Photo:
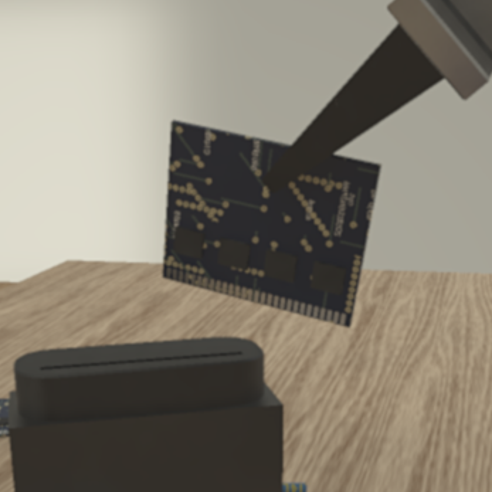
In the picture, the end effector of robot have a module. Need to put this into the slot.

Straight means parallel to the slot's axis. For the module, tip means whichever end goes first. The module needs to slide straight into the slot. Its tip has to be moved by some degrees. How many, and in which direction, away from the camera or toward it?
16.3 degrees, toward the camera.
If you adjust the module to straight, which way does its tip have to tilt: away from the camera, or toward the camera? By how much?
Toward the camera, 16.3 degrees
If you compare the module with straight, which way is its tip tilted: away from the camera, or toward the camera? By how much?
Away from the camera, 16.3 degrees
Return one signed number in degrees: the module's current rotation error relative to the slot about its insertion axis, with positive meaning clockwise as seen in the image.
33.1
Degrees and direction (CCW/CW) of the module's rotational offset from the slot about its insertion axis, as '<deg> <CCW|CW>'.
33.1 CW
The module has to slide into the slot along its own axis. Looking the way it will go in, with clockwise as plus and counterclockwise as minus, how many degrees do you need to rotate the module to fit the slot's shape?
-33.1°
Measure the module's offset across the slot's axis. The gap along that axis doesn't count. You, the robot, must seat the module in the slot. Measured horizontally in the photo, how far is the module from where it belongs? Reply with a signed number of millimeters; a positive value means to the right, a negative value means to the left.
+32.9 mm
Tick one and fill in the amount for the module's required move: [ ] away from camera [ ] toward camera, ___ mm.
Toward camera, 4.9 mm
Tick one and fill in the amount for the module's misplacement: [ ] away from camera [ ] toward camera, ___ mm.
Away from camera, 4.9 mm
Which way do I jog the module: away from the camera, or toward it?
toward
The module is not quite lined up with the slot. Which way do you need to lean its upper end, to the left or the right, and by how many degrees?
To the left, 5.4°
